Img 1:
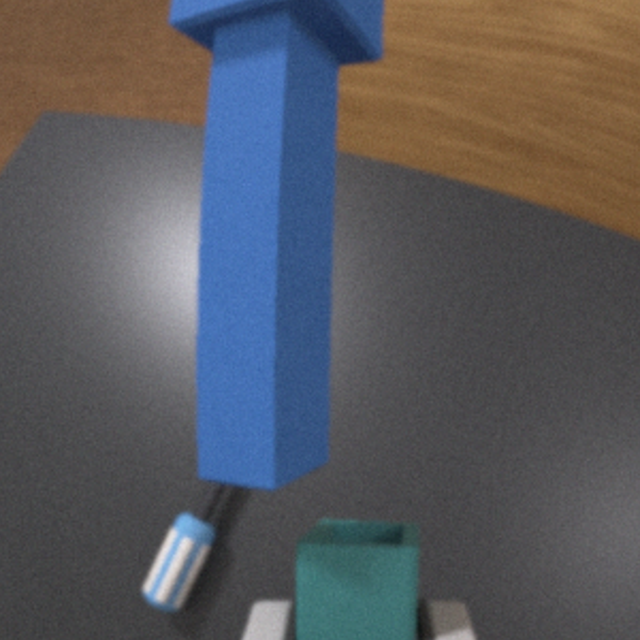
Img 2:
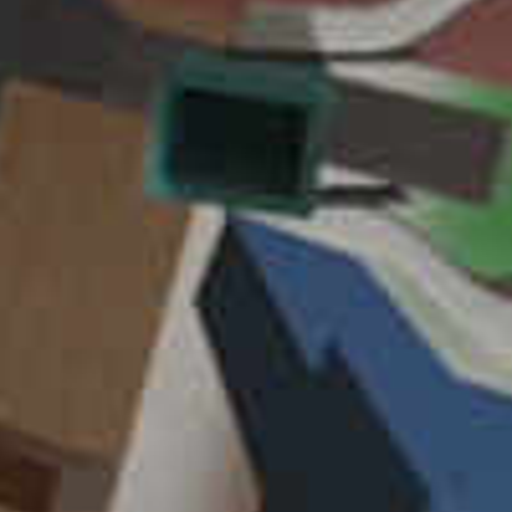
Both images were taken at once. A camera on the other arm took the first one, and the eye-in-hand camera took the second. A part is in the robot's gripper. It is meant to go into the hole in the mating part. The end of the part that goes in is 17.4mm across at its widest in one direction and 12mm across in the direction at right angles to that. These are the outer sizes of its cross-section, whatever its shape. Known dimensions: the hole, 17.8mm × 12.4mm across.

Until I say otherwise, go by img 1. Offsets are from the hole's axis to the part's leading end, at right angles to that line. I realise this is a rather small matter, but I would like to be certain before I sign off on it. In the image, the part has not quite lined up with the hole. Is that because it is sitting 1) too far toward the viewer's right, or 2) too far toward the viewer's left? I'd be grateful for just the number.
2

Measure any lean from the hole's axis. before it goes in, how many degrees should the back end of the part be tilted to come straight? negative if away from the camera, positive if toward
-10.5°

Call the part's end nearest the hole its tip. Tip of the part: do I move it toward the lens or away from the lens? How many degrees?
Toward the lens, 10.5°

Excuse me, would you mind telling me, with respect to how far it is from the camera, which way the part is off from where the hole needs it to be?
Too near the camera

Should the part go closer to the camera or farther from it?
Farther

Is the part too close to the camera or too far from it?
Too close
